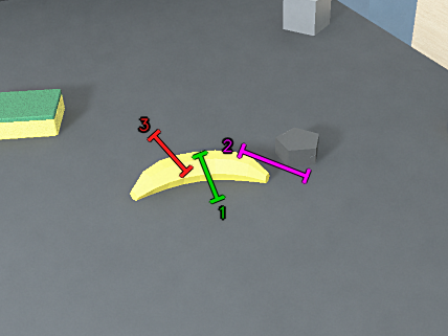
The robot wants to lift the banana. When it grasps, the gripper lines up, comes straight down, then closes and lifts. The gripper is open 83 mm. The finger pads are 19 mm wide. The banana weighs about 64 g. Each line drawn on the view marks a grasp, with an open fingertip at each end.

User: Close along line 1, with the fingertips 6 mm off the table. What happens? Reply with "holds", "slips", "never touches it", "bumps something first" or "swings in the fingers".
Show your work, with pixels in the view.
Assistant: Open fingertips: (199, 154) and (217, 199)
Way in: clear.
The fingers overlap it by 21 mm from their tips.
Width at the pads: 33 mm
Once gripped, the pads press on it head-on.
Weight: about 64 g
Center of mass: (198, 170), 8 mm horizontally from the middle of where it's gripped
The pads can hold that.
Answer: holds
